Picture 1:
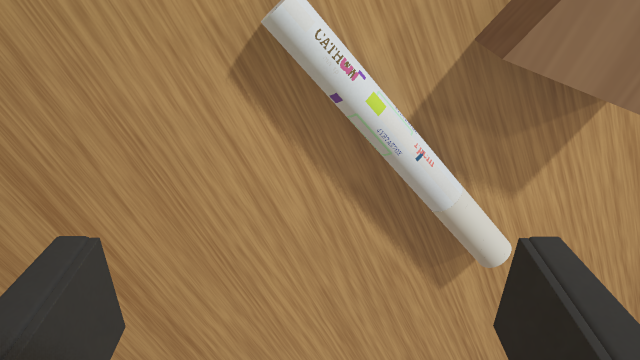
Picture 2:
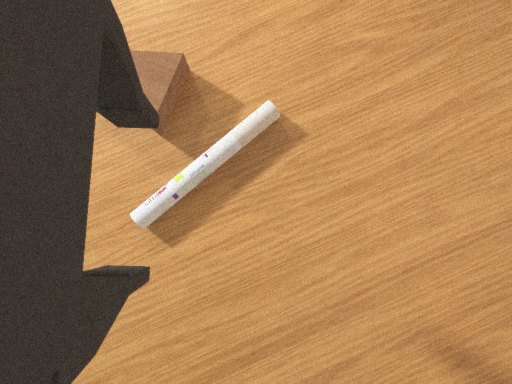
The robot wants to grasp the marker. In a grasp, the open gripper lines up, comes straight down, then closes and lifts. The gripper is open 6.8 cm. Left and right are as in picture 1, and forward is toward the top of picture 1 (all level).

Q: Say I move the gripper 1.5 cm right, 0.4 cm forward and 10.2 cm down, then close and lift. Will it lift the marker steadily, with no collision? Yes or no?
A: Yes
